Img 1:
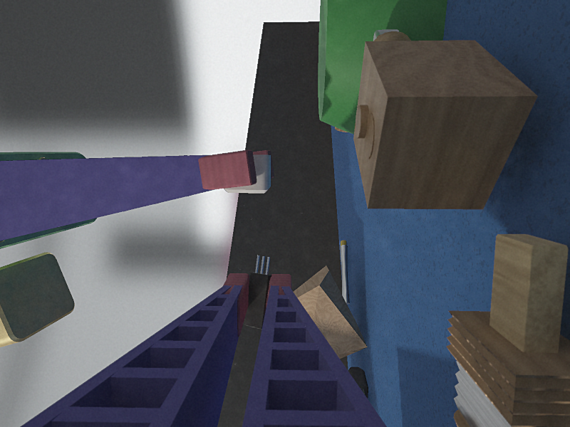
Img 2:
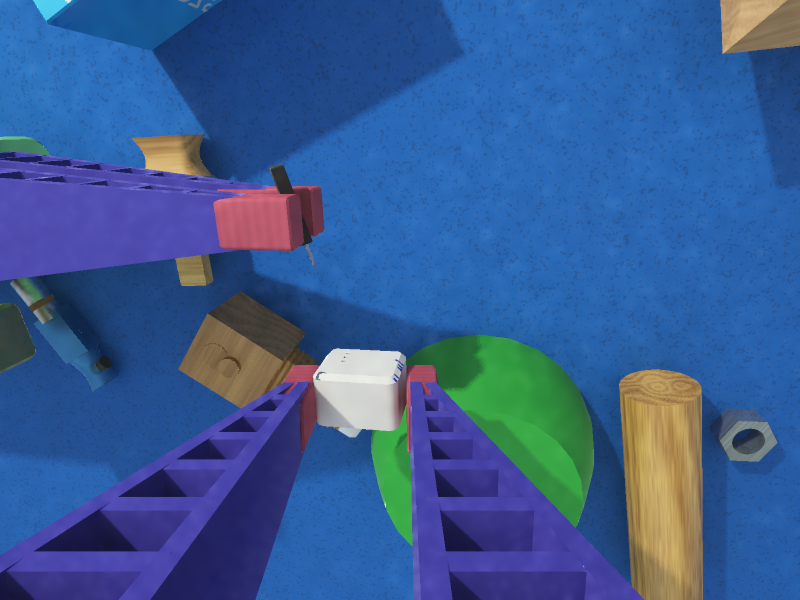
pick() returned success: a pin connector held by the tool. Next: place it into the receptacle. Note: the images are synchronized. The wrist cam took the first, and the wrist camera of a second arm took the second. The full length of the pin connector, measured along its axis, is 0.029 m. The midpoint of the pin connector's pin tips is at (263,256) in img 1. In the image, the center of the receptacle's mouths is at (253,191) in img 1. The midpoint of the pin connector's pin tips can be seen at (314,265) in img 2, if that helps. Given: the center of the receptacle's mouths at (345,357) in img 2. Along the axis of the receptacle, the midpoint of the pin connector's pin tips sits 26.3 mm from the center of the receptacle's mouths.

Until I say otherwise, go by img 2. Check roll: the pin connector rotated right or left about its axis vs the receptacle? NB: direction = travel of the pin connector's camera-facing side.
right
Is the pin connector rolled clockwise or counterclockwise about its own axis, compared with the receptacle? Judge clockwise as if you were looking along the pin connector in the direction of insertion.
counterclockwise
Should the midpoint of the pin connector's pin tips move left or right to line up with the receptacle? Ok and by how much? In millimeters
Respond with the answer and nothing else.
right, 7 mm
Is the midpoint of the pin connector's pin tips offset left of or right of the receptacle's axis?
left
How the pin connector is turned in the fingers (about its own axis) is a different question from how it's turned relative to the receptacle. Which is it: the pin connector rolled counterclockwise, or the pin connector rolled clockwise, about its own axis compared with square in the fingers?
counterclockwise
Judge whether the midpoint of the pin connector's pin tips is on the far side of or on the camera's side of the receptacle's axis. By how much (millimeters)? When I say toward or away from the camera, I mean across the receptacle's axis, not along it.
far side, 8 mm
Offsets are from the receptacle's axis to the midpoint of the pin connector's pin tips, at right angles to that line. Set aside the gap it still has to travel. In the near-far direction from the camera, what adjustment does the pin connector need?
Move it nearer the camera.
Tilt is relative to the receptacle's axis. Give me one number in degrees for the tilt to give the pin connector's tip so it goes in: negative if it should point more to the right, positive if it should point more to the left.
+16°
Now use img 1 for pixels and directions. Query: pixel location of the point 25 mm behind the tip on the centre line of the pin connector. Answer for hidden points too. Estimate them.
(256,316)
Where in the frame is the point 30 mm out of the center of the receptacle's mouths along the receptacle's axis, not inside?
(253,258)
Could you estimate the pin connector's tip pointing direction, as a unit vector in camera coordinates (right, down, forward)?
[0.12, -0.99, 0.10]
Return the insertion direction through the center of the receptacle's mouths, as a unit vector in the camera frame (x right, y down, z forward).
[0.01, -0.99, -0.15]
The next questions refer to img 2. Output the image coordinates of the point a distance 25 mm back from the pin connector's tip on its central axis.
(281,181)
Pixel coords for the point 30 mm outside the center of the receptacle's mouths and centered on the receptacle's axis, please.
(339,257)
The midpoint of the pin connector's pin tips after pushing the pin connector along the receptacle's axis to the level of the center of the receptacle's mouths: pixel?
(321,347)
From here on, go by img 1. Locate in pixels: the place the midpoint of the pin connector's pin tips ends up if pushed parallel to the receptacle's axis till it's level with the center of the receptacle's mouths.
(263,194)
